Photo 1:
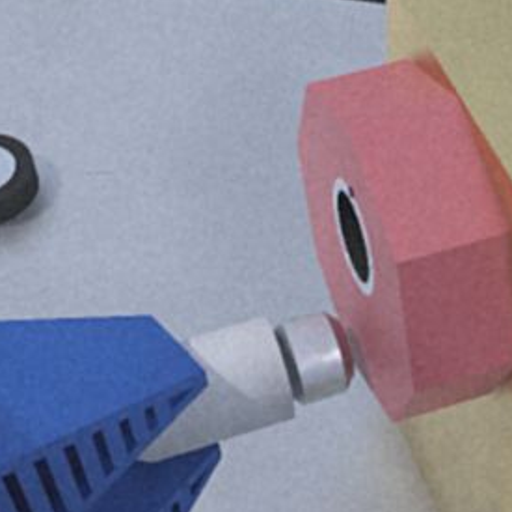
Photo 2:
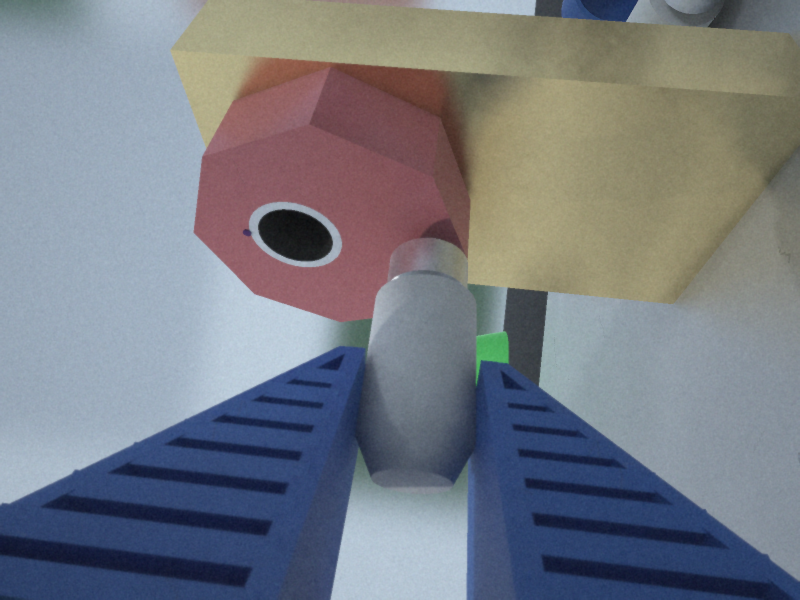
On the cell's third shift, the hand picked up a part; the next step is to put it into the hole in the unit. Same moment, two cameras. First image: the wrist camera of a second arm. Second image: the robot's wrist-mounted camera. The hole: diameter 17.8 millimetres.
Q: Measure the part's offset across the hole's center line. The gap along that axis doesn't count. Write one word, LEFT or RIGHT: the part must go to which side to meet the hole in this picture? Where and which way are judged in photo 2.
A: LEFT
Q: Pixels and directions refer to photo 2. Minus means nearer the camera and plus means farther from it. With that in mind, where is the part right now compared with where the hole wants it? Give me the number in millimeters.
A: -6.9 mm
